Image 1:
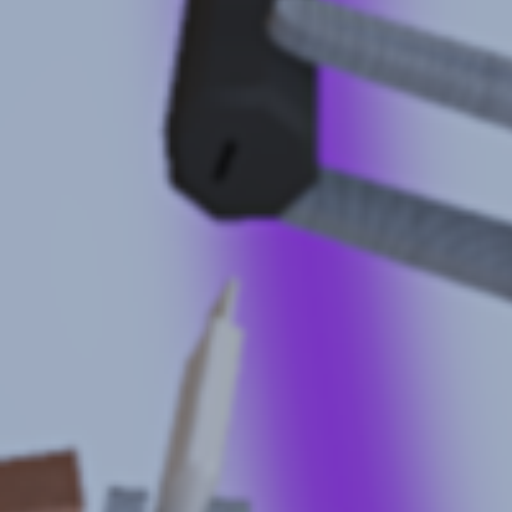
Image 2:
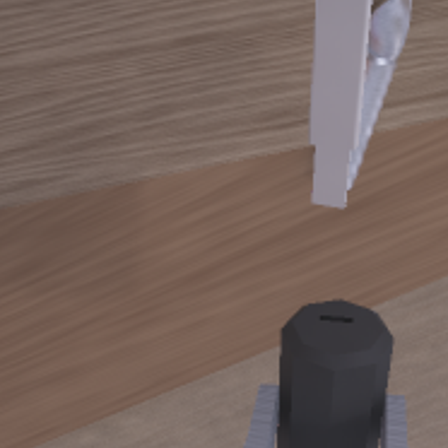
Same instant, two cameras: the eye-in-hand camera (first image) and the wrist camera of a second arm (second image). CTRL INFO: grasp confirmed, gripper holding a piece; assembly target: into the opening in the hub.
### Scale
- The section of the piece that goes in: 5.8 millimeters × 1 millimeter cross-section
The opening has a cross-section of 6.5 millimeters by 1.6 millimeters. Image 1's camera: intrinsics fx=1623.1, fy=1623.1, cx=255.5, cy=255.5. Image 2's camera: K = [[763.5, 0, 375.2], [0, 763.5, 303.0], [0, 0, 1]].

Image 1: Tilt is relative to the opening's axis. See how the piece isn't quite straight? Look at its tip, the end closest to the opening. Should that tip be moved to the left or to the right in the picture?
Left

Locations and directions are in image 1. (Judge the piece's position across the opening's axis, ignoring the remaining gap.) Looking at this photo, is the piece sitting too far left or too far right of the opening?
It's sitting too far right.

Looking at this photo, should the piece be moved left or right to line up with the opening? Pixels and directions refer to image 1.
It should be moved left.

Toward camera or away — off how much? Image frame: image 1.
3.4 mm away from the camera.

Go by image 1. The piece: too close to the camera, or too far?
Too far

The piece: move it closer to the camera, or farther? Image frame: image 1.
Closer
